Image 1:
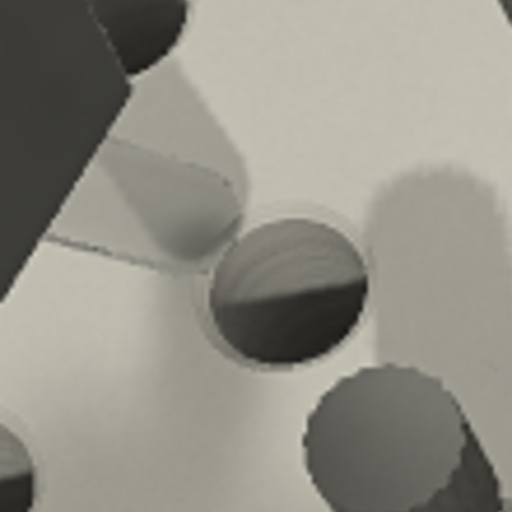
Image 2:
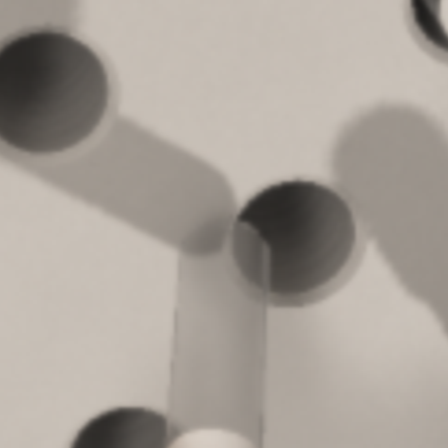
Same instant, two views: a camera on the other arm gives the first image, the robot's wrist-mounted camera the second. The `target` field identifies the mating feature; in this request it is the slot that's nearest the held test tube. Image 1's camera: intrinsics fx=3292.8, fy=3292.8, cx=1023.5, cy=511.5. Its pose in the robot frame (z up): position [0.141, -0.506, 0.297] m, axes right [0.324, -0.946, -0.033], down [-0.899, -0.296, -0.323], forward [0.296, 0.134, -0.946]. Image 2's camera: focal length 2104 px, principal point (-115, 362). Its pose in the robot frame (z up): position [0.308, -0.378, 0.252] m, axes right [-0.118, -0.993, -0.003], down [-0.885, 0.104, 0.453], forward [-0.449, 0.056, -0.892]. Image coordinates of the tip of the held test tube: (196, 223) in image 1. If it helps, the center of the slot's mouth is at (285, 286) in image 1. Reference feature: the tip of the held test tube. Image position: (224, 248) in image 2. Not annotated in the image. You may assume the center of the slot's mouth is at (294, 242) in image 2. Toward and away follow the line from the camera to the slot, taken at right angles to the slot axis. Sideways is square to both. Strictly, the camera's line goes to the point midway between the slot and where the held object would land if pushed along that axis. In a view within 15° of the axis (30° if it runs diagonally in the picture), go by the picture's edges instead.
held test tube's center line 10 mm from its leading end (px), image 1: (126, 202)
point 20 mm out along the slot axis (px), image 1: (219, 182)
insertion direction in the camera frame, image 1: [0.03, 0.32, 0.95]
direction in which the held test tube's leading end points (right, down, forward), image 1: [0.30, 0.08, 0.95]
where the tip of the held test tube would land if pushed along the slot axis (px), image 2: (219, 234)
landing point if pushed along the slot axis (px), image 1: (207, 240)
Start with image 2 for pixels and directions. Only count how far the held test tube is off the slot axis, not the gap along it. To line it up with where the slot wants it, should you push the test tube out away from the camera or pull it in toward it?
Push out
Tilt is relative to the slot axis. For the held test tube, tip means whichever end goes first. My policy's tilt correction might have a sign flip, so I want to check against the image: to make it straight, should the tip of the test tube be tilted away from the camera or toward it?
The tip should be tilted away from the camera.
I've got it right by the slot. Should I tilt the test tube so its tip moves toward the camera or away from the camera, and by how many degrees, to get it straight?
Tip away from the camera, 14.8°
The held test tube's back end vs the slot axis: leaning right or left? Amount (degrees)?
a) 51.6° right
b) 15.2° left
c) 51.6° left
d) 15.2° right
b
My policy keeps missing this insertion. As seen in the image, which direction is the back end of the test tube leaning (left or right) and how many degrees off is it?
Left, 15.2 degrees
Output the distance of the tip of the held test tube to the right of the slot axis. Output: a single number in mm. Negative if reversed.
-6.8
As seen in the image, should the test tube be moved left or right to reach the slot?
Right
